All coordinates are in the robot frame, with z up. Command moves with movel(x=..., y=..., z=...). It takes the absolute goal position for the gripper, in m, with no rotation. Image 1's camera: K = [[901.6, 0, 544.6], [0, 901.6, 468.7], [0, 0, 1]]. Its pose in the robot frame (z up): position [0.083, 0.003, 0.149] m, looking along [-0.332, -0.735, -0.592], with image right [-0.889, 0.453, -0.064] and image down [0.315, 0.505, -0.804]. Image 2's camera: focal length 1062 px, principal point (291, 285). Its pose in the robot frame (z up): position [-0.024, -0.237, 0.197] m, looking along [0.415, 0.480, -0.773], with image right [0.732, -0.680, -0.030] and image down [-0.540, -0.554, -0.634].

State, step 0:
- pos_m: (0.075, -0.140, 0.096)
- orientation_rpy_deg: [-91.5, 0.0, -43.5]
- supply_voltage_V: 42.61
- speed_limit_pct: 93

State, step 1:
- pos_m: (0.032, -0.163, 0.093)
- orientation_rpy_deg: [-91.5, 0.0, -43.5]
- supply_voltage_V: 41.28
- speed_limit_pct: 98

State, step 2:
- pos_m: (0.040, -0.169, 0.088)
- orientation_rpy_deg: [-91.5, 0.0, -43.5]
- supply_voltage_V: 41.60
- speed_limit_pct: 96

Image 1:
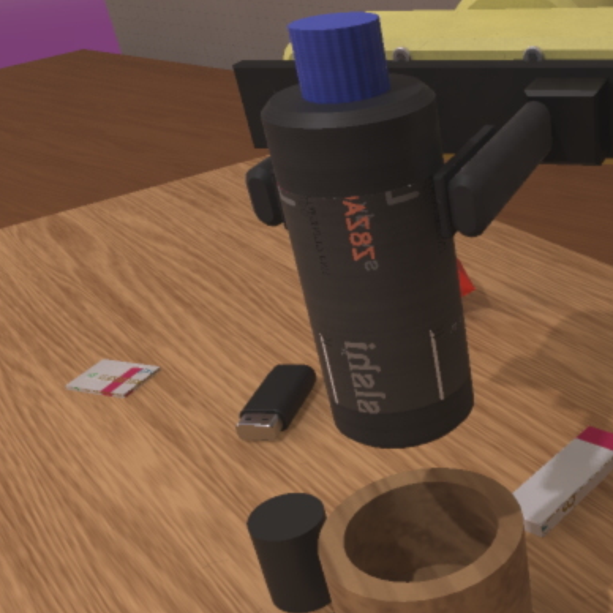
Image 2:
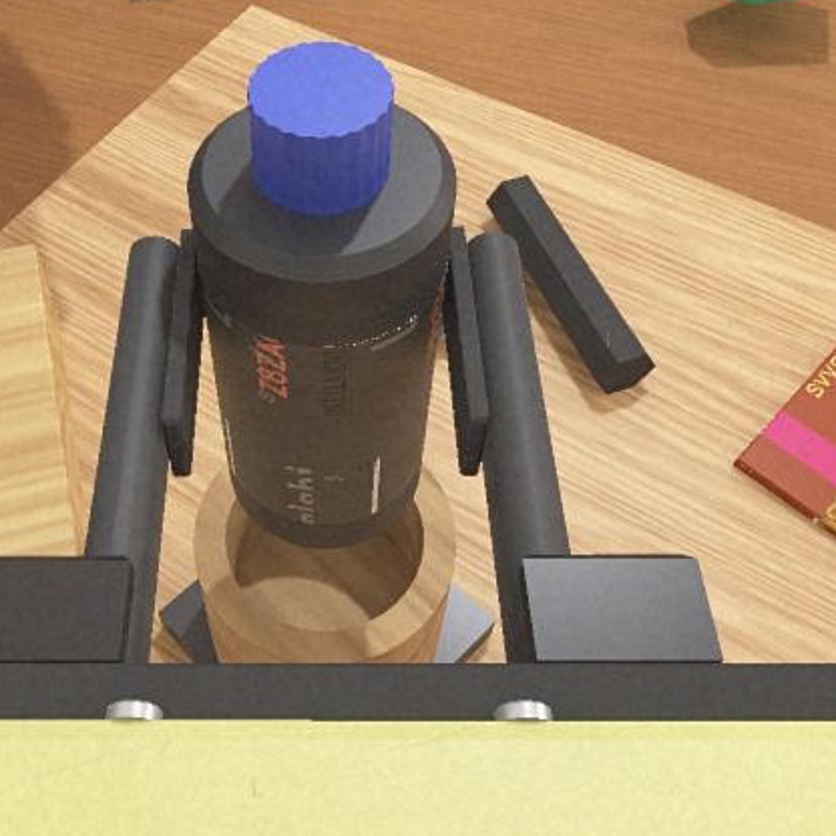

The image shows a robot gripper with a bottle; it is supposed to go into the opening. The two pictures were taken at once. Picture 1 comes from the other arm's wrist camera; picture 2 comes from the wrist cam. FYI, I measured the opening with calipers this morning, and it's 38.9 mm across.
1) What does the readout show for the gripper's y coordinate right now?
-0.169

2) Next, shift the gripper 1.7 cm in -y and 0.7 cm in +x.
movel(x=0.047, y=-0.186, z=0.088)

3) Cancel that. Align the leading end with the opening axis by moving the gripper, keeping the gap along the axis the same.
movel(x=0.042, y=-0.167, z=0.088)

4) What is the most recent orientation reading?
[-91.5, 0.0, -43.5]
